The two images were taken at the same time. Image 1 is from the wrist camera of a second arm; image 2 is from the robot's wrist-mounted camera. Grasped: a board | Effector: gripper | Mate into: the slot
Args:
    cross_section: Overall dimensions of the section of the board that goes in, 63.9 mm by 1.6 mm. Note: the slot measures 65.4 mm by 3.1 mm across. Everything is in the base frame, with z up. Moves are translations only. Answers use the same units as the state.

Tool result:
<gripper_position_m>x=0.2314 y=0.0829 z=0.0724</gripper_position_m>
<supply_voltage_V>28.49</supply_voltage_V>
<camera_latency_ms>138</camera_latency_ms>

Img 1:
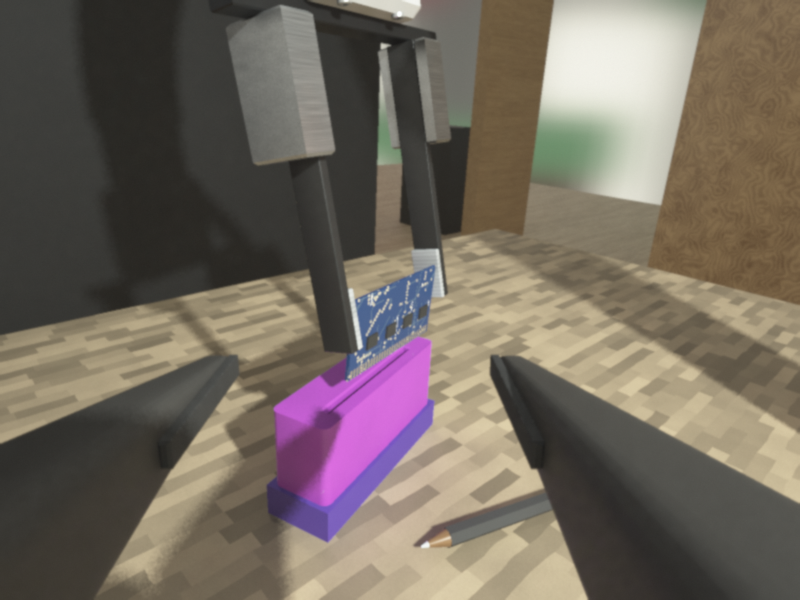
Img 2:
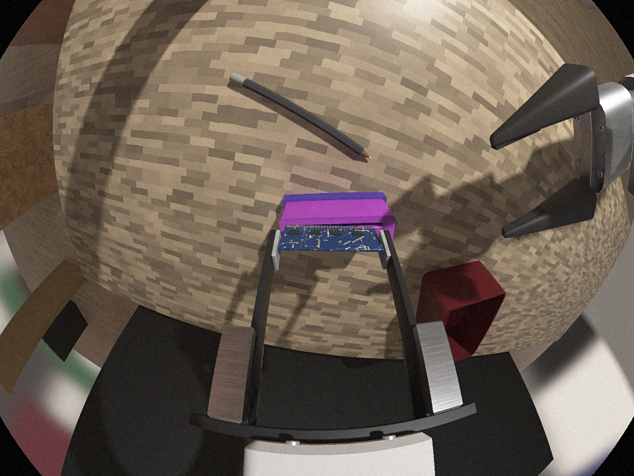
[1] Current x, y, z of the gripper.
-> x=0.2314 y=0.0829 z=0.0724
